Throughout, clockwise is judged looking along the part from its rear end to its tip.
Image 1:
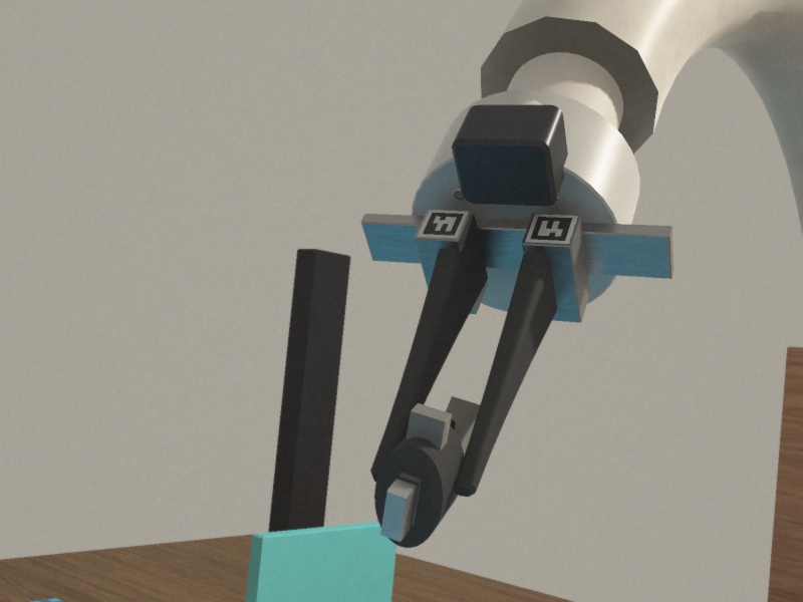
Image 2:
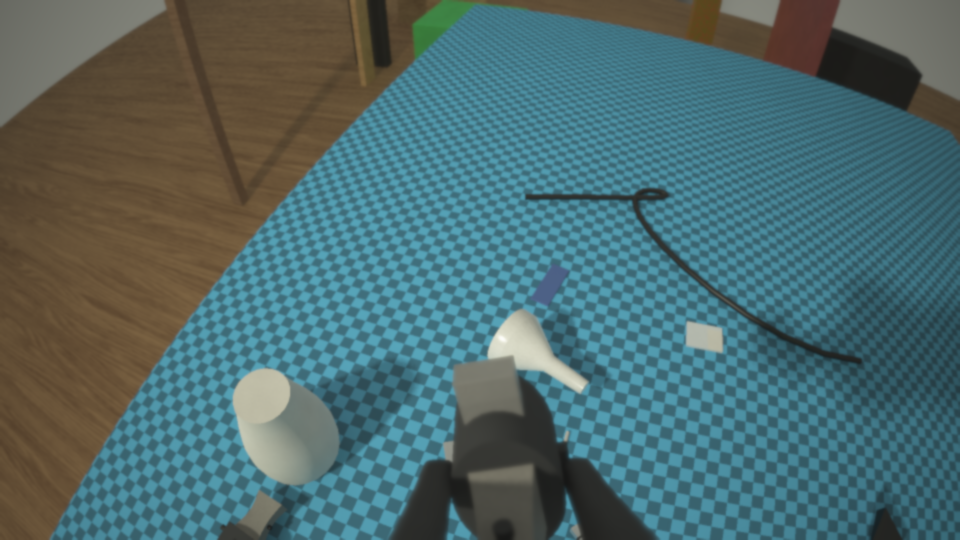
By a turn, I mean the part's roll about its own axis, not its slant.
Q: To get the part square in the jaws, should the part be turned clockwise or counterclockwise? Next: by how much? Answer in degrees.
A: clockwise, 12°
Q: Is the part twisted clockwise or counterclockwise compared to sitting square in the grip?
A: counterclockwise
